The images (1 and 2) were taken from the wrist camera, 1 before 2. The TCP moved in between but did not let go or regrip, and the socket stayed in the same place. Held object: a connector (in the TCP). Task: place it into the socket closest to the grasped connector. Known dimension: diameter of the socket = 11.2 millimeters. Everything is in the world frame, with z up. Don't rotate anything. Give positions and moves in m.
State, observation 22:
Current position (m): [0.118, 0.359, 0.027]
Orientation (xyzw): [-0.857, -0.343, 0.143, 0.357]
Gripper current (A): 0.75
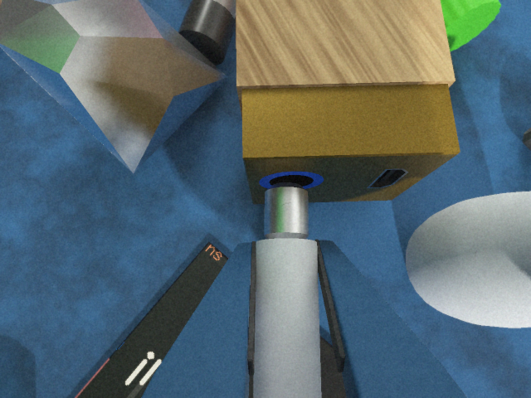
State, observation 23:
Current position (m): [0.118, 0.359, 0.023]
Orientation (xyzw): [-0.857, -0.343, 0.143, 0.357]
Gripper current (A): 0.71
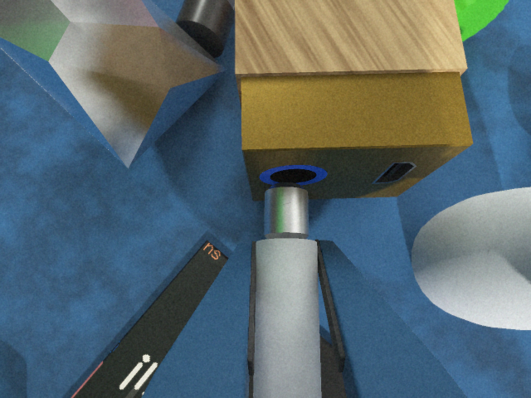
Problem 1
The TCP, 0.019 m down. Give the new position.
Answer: [0.118, 0.359, 0.004]
